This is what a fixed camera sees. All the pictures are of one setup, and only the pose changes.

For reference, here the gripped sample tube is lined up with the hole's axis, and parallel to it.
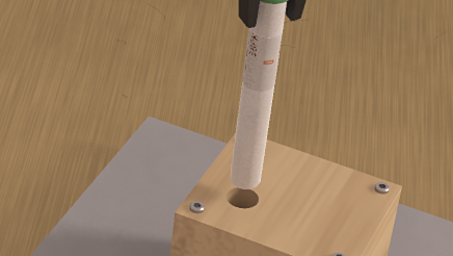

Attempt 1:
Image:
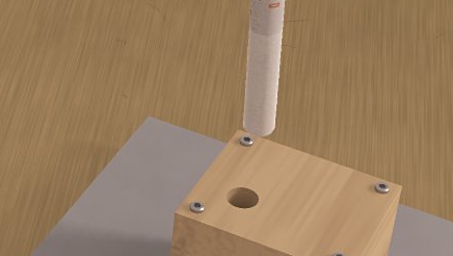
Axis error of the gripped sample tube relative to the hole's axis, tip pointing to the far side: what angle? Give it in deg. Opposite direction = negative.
2.2

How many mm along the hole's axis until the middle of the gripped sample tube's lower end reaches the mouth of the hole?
29 mm
